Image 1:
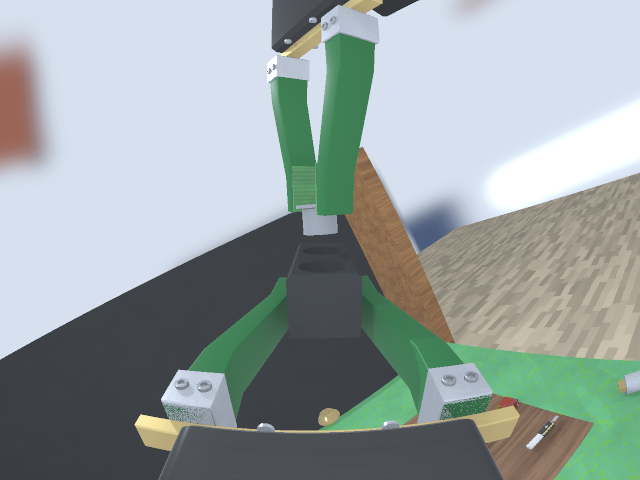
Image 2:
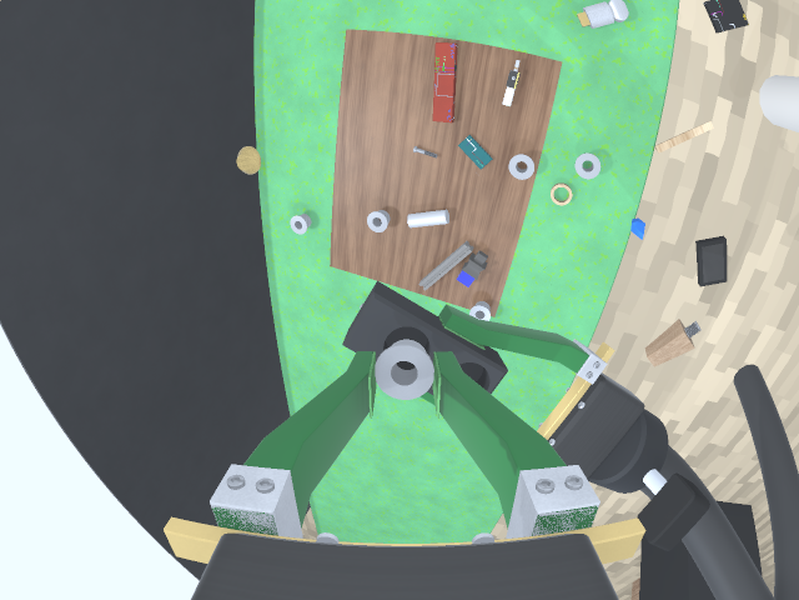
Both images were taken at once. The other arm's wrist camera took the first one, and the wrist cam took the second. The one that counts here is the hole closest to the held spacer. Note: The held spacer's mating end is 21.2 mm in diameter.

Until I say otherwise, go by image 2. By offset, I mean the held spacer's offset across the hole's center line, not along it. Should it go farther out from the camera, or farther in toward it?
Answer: Farther in toward the camera, 1 mm.
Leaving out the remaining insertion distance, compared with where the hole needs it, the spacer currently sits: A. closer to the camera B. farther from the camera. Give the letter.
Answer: B
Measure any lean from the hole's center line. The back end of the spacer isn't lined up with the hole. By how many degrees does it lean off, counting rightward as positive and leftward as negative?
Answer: -5°
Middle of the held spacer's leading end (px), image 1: (320, 233)
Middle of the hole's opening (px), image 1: (322, 250)
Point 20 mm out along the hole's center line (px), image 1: (322, 218)
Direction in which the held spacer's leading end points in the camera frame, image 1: [0.07, 0.99, 0.10]
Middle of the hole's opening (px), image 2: (406, 348)
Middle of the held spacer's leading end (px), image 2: (407, 358)
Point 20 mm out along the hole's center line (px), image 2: (407, 363)
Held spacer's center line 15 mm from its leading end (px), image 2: (404, 370)
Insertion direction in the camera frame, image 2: [0.01, -0.24, 0.97]
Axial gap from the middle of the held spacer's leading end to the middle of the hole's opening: 1.1 cm
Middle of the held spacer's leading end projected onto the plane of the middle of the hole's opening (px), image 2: (406, 350)
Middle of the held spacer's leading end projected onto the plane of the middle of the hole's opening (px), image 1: (321, 250)
